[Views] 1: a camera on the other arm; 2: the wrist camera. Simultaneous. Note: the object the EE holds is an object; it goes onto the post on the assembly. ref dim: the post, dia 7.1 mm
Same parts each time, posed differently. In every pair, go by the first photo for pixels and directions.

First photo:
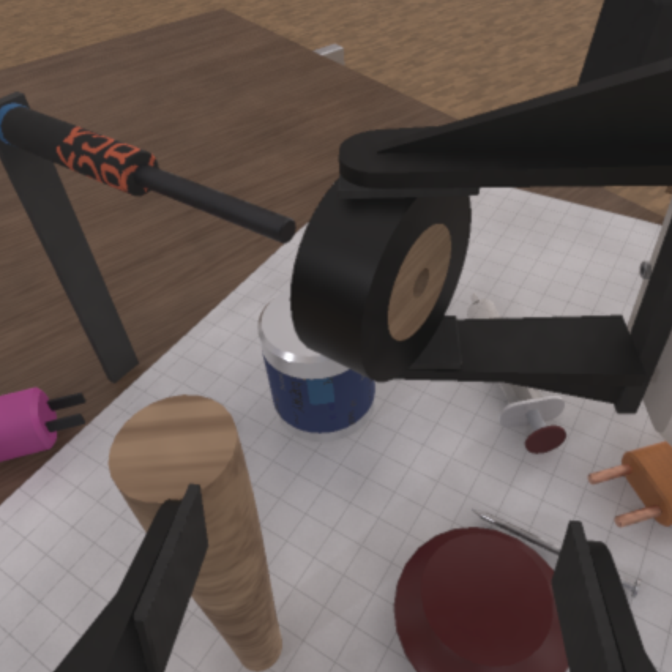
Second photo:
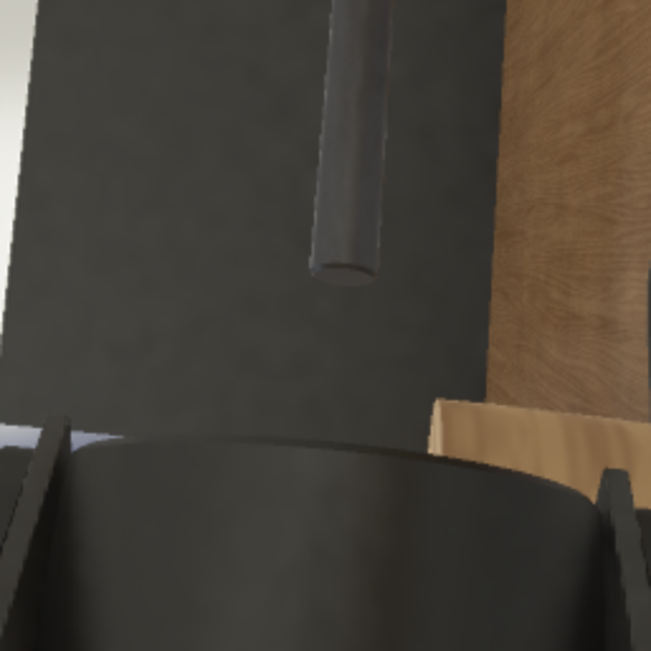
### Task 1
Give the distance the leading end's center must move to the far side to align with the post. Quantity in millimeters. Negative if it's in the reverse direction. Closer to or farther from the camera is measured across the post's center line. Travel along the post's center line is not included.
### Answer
0
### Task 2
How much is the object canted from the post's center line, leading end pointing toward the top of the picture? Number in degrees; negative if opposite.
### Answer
0
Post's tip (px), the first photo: [288, 231]
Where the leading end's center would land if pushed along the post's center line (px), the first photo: [288, 231]
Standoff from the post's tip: 21 mm

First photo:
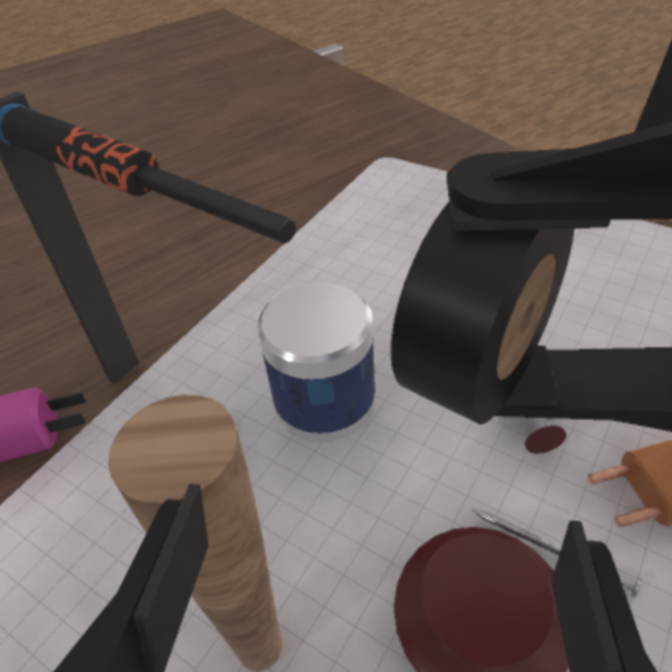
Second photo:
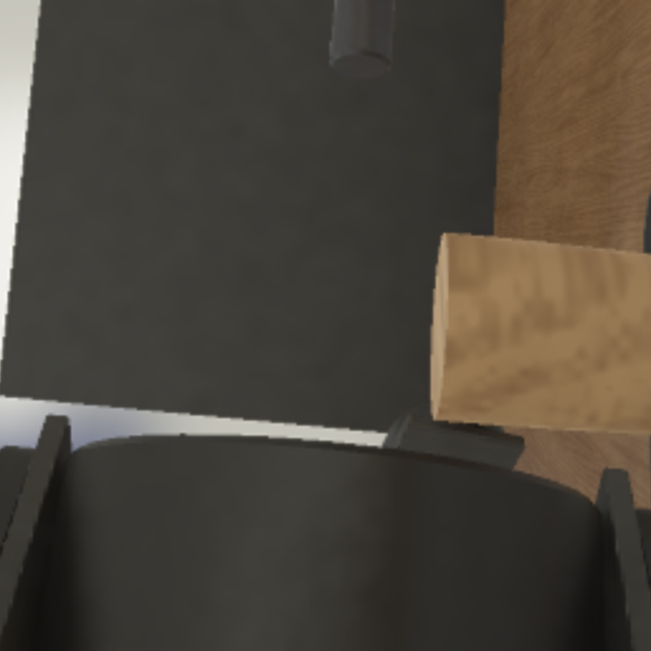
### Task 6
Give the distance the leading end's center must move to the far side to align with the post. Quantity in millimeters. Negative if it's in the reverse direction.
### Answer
-1
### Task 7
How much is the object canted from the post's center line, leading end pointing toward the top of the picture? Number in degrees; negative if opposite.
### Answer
0
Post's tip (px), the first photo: [288, 231]
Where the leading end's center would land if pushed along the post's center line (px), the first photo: [292, 227]
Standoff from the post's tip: 46 mm

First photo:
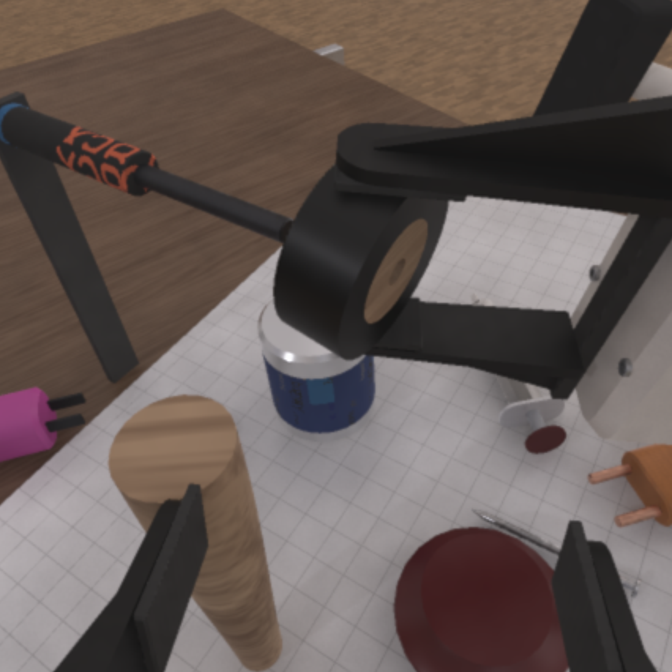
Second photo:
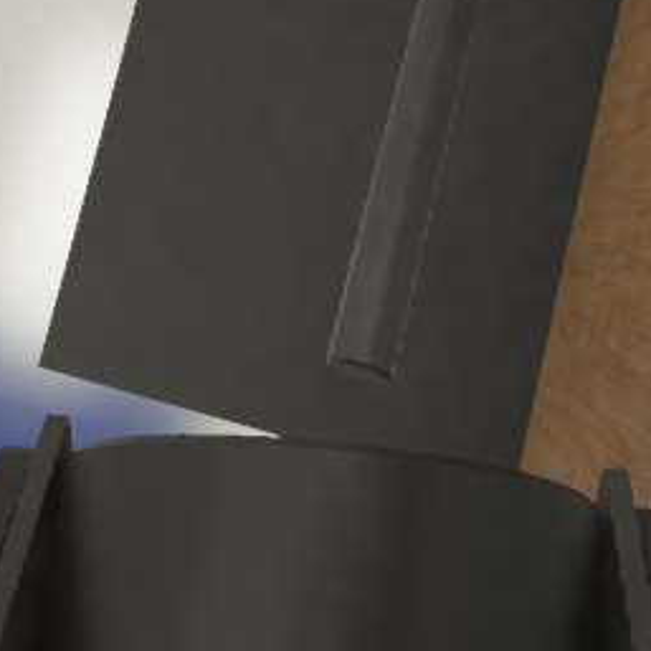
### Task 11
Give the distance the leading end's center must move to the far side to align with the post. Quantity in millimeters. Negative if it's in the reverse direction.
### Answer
-3
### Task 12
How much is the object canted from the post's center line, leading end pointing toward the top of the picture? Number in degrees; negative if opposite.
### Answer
7
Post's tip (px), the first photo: [288, 231]
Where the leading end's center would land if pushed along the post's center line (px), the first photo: [297, 224]
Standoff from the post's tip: 12 mm

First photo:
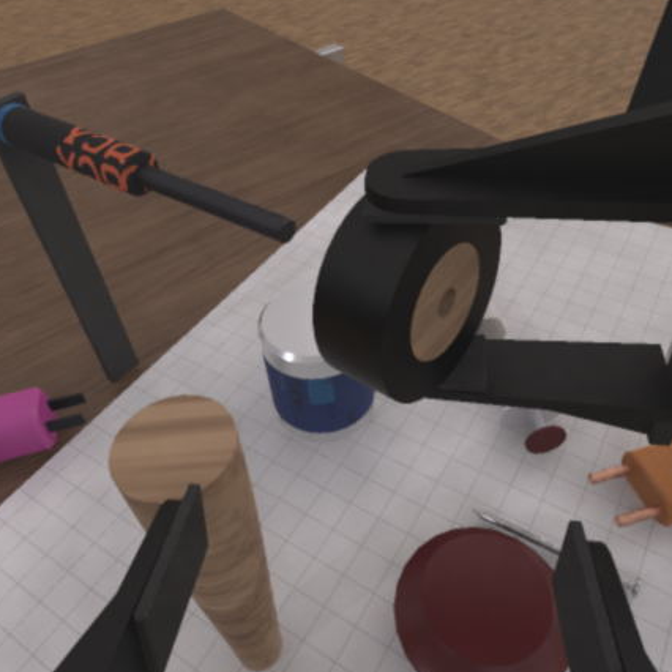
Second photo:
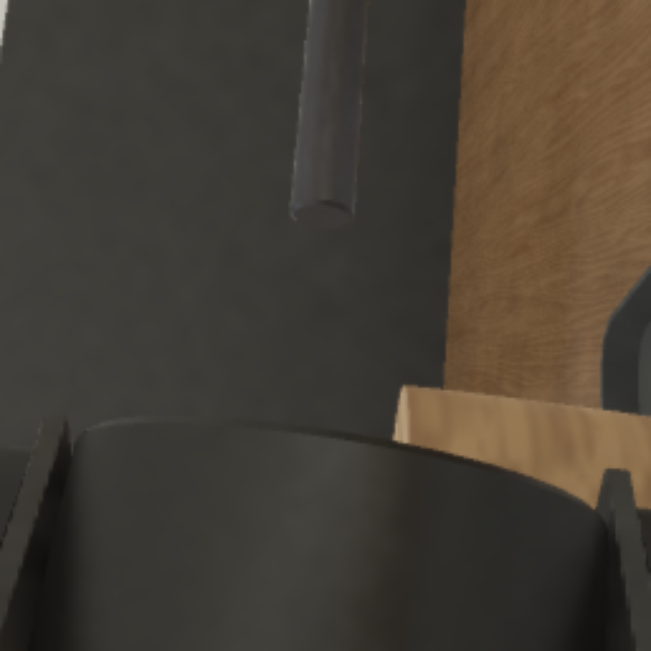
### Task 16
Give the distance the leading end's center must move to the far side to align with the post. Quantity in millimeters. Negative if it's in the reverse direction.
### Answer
-3
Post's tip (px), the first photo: [288, 231]
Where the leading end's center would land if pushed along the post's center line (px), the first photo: [291, 240]
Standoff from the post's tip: 28 mm

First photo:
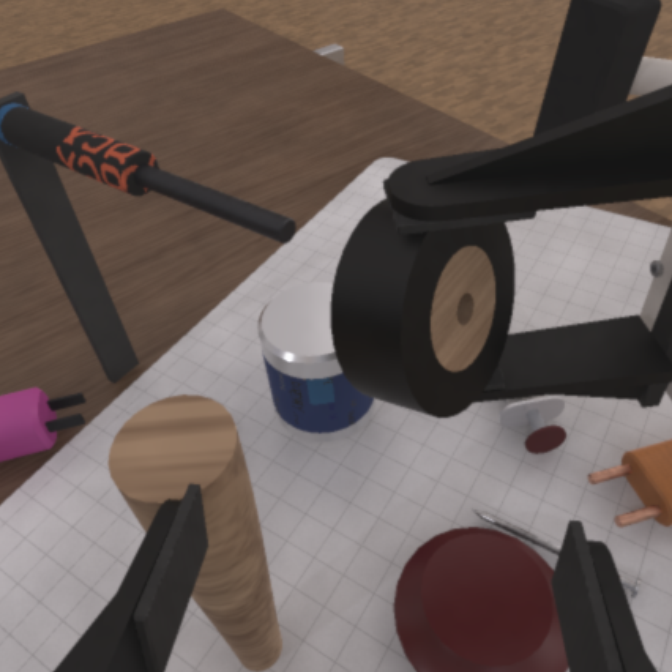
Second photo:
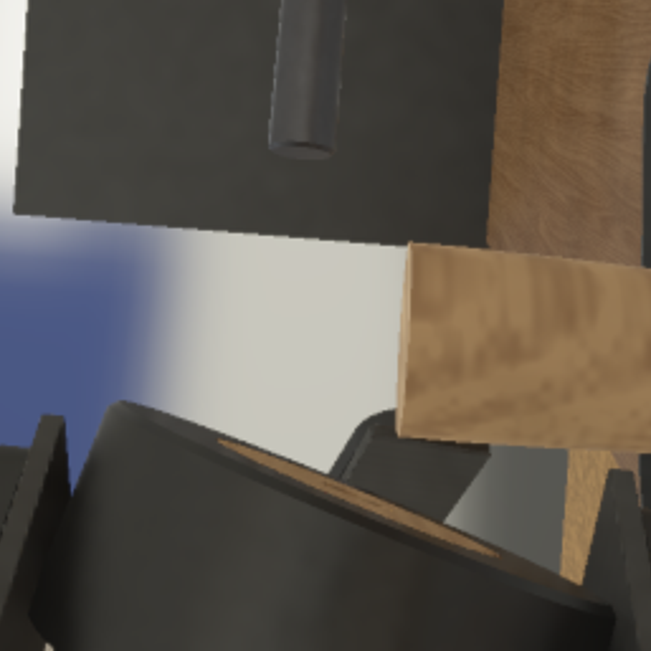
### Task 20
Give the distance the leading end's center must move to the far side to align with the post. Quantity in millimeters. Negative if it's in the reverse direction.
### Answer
-6
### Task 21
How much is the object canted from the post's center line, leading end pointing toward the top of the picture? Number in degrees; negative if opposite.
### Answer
-11
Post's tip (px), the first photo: [288, 231]
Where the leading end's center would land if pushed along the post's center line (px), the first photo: [292, 255]
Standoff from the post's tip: 33 mm
